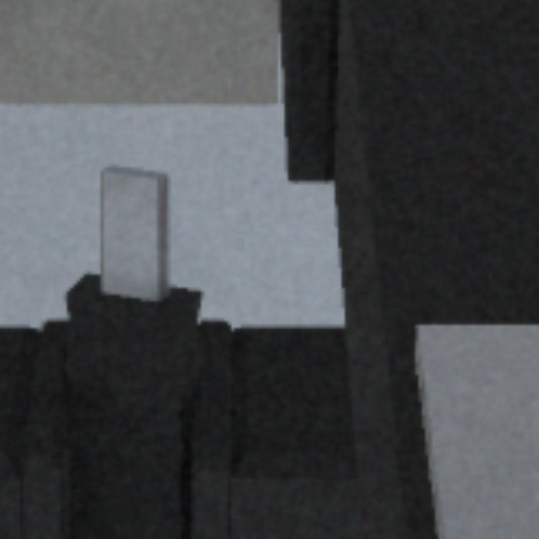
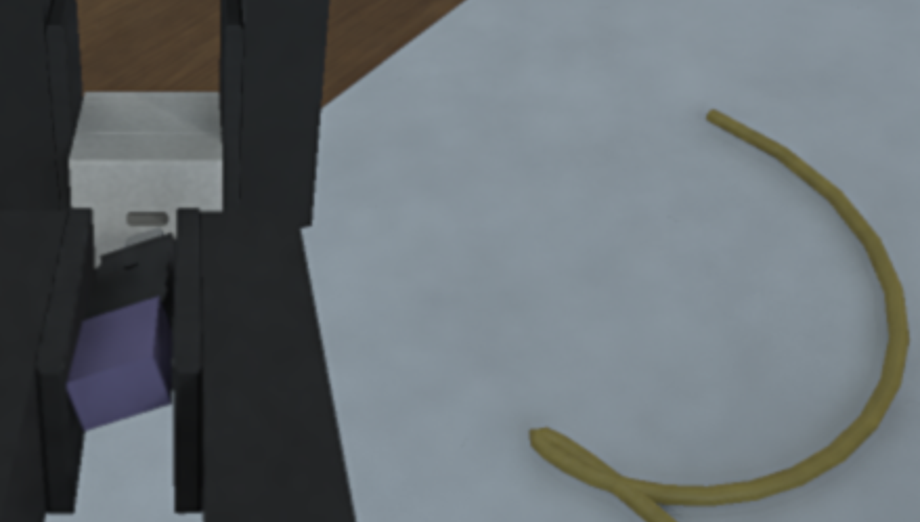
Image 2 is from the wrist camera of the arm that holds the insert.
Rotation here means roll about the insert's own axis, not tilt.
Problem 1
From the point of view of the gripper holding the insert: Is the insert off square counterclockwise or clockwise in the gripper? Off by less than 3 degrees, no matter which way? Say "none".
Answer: Counterclockwise
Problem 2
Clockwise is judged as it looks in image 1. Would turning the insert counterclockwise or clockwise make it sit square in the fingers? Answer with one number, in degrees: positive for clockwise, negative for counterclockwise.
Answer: -19
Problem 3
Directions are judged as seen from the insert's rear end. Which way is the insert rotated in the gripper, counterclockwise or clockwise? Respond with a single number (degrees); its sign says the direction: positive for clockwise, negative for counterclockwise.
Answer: -19
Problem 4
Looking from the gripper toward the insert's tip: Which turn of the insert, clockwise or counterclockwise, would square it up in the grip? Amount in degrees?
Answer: 19 degrees clockwise
